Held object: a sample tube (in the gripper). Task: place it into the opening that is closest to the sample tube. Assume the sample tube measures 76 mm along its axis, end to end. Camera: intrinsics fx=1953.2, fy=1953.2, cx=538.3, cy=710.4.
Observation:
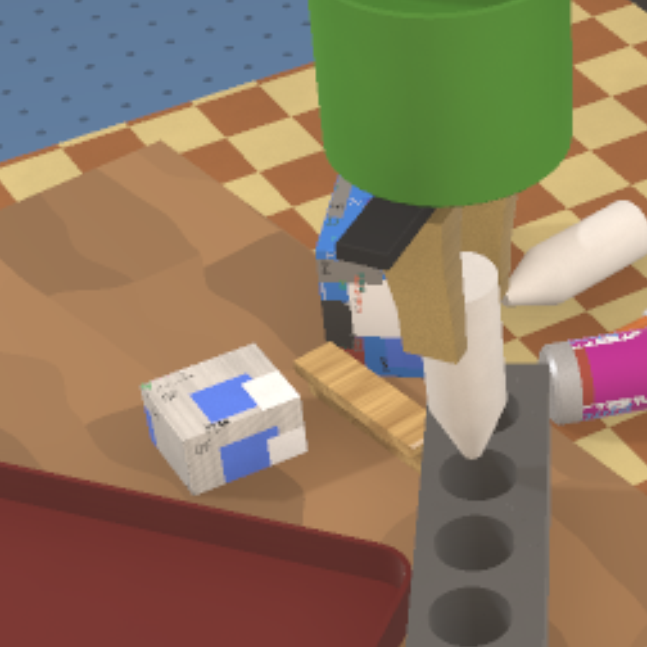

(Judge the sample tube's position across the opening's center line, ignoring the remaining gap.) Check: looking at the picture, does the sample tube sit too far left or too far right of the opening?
Too far left

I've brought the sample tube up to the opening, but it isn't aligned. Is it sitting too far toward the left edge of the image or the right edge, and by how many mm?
The left edge, 1.7 mm
